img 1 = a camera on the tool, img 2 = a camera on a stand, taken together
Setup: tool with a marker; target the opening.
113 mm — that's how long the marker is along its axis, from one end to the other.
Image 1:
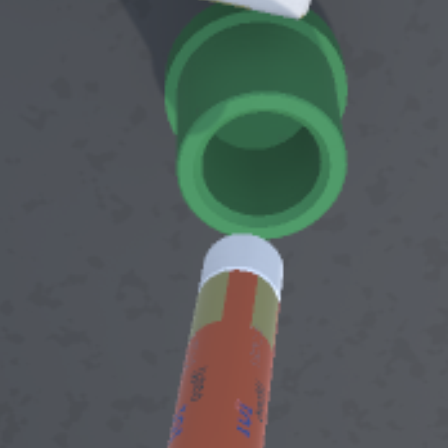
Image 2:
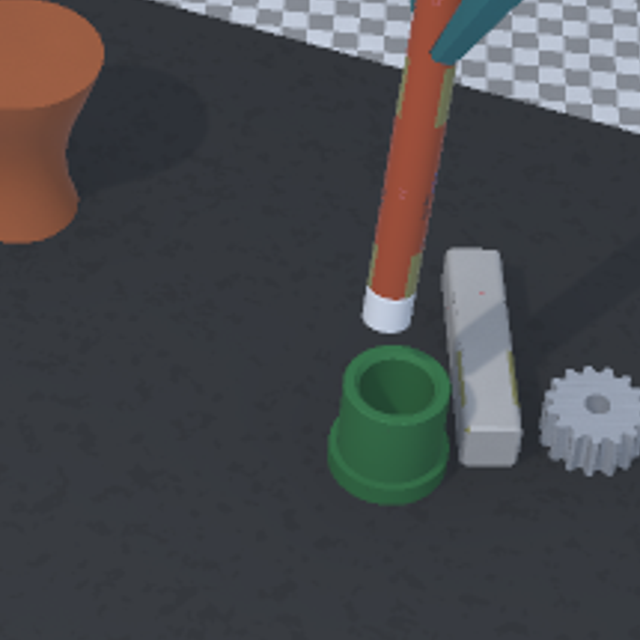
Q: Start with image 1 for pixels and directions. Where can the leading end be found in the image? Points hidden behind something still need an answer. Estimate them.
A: [244, 265]
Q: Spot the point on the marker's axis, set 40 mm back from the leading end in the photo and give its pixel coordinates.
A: [219, 424]
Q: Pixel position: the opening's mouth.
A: [261, 170]
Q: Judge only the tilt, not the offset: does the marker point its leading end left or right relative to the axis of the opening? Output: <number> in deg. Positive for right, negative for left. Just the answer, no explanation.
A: 6.3
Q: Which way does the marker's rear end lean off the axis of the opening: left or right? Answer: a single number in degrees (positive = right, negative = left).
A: -6.3
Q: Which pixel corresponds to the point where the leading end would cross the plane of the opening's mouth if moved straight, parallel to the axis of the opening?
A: [239, 191]
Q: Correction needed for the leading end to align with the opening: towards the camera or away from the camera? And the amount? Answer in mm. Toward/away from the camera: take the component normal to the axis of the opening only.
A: towards, 3.7 mm
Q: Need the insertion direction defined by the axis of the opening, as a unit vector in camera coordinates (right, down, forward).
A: [0.00, -0.70, 0.71]
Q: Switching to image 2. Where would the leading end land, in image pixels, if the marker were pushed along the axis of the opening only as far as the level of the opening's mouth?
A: [378, 375]
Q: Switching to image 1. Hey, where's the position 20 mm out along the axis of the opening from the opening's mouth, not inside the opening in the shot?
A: [267, 242]
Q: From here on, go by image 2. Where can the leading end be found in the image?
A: [385, 320]
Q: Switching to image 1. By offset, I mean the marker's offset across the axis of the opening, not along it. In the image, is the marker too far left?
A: Yes
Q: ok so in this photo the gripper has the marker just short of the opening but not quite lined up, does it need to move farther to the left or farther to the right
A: farther to the right
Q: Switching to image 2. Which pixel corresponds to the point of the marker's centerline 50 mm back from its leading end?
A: [414, 156]
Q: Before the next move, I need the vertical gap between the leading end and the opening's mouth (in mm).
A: 20.2 mm
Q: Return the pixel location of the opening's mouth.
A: [397, 383]
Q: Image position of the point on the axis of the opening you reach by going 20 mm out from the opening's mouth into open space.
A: [404, 328]
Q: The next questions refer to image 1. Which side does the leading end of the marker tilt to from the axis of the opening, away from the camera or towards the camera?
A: away
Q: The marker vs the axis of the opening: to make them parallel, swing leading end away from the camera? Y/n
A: no
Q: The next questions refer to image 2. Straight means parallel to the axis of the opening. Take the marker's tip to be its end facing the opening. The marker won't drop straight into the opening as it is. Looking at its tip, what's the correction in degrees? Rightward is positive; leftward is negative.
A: +2.0°
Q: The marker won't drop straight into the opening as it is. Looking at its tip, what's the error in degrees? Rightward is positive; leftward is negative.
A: -2.0°
